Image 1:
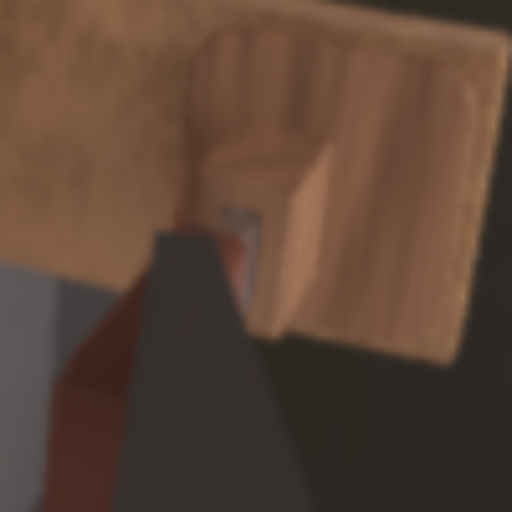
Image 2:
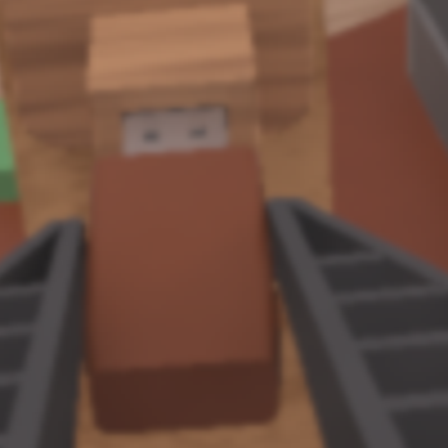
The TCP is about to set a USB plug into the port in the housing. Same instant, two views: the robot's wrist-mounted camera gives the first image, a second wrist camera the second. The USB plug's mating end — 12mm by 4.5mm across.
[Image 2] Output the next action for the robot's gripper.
It's lined up and straight, so guide it straight in.
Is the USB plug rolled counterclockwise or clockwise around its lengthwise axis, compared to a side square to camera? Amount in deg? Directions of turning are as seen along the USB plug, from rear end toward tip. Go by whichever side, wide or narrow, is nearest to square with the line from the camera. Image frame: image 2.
3° counterclockwise
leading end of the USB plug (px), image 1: (236, 258)
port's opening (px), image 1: (236, 258)
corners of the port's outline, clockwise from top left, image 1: (221, 206), (262, 214), (250, 308), (210, 299)
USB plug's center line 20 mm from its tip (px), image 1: (183, 333)
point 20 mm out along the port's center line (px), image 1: (184, 332)
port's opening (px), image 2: (175, 126)
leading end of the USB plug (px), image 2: (175, 127)
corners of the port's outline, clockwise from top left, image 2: (120, 112), (227, 104), (229, 140), (125, 148)
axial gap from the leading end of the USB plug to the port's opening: 0.2 mm
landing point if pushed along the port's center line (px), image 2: (175, 126)
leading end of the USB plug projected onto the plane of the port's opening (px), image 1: (236, 258)
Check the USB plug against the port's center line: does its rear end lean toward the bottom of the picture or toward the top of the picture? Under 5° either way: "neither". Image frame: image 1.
neither
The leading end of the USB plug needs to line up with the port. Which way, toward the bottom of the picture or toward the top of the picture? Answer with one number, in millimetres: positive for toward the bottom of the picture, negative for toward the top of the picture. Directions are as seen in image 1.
0.0
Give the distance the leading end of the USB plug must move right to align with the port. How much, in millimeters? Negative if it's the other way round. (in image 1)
0.0
